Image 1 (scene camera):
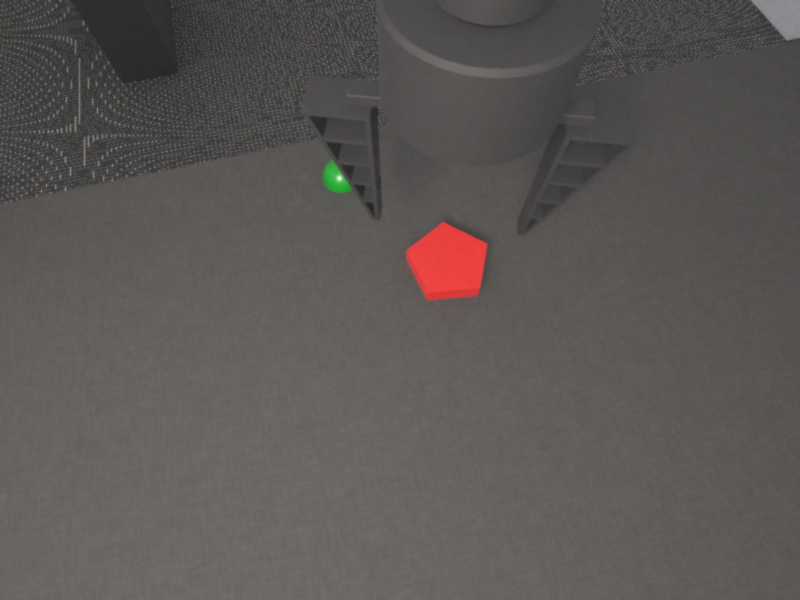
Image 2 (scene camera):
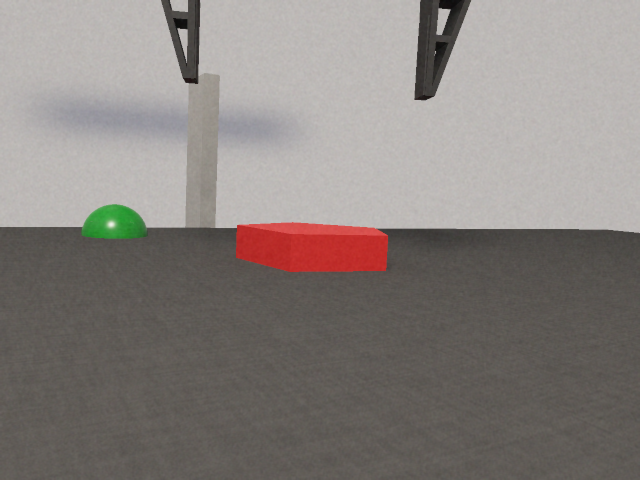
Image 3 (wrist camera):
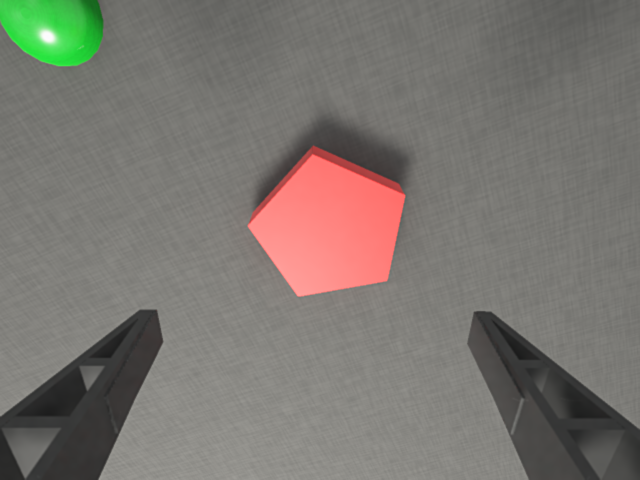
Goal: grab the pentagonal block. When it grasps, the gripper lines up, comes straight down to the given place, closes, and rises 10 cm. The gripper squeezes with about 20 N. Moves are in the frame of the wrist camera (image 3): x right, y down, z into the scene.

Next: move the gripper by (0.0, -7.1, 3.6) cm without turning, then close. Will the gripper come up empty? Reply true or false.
true
